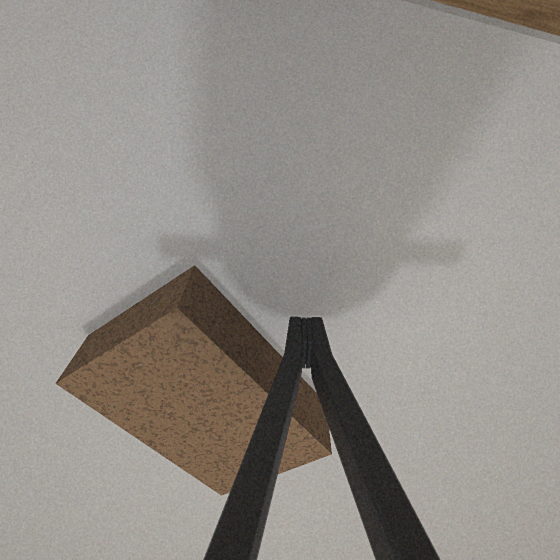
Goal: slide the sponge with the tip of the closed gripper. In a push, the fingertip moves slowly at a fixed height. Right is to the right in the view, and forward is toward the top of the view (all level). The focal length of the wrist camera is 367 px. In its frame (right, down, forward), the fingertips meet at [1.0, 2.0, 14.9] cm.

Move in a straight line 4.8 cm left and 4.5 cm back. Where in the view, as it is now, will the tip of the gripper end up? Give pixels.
[201, 401]

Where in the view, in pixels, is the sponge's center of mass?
[209, 394]

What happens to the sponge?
It slides along with almost no turn.
